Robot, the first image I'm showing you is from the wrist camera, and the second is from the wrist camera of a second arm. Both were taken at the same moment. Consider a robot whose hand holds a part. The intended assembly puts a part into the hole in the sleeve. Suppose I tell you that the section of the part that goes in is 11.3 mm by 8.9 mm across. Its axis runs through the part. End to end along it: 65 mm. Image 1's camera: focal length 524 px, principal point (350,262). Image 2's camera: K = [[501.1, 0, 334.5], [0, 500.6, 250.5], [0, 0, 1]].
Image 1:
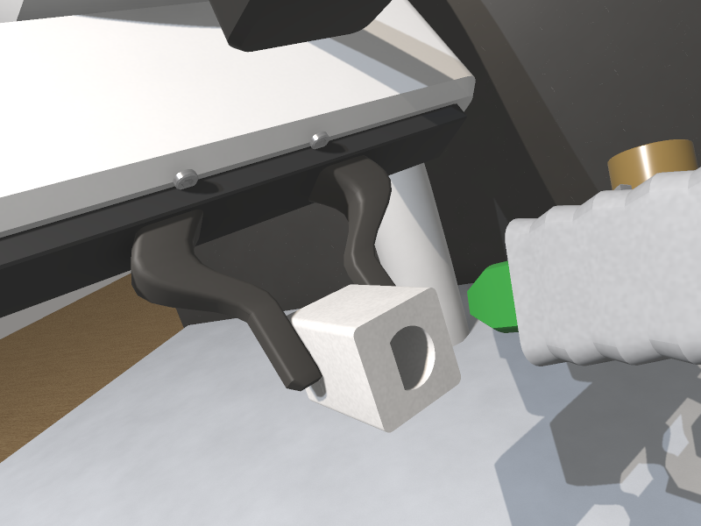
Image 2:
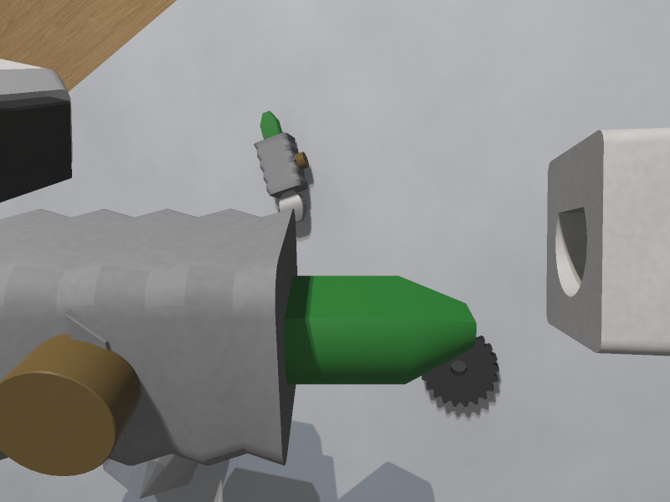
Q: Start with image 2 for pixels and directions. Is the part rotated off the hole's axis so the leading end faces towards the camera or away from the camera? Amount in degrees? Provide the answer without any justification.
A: 9.9 degrees away
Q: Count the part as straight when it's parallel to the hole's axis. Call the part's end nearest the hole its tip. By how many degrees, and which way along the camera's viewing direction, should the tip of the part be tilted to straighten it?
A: 9.9° toward the camera
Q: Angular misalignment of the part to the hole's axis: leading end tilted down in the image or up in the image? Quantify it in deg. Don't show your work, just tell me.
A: 1.0 degrees up
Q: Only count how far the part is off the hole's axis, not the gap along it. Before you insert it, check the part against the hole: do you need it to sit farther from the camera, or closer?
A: Farther
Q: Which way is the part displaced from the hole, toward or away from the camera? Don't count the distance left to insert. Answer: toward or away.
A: toward
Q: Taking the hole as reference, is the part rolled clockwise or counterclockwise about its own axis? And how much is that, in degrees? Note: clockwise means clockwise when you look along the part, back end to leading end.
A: 20.2 degrees clockwise
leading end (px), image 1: (474,302)
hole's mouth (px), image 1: (411,357)
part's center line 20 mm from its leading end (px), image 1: (574,286)
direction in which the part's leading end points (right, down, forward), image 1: [-0.50, 0.18, 0.85]
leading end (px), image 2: (469,324)
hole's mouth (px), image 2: (569,242)
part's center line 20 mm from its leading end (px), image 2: (265,324)
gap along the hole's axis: 11.3 mm
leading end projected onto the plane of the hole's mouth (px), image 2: (593,328)
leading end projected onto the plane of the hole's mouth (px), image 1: (429,299)
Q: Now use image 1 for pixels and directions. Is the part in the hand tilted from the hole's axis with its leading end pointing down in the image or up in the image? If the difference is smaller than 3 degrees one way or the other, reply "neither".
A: down
